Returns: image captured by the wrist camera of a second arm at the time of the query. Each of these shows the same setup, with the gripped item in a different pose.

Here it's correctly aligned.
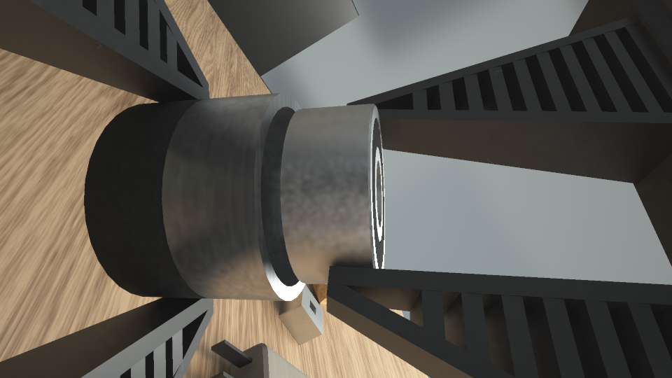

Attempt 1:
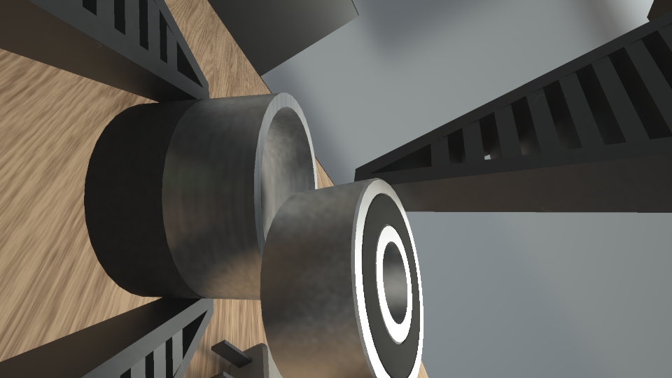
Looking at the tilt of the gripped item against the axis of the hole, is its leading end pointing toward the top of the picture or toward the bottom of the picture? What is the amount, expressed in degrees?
6.3 degrees down
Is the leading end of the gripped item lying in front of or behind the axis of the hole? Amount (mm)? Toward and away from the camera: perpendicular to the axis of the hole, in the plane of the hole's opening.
5 mm in front
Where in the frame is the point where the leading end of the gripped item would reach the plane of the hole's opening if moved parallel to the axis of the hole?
(282, 286)

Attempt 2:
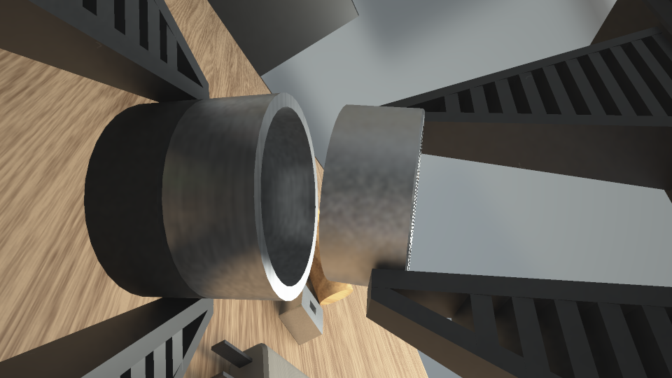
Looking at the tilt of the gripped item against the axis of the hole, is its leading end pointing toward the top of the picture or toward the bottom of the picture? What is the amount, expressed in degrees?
7.4 degrees up
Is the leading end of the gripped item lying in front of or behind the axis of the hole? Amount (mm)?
0 mm
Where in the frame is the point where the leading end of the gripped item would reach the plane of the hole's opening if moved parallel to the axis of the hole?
(294, 194)
